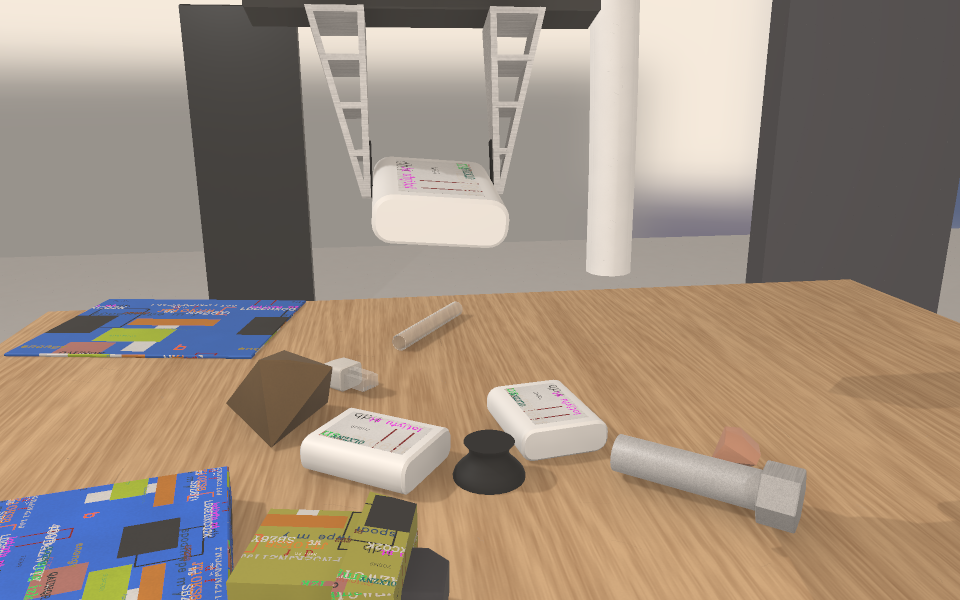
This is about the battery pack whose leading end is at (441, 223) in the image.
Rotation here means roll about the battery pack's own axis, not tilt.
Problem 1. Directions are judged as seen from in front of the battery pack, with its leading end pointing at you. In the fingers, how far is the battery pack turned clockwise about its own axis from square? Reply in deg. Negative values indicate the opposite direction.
5
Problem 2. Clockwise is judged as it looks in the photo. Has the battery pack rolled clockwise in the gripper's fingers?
Yes
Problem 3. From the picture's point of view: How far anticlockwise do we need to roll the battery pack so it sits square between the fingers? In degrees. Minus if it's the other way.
5
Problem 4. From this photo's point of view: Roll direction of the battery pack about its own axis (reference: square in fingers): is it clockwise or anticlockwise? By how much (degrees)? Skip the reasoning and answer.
Clockwise, 5°
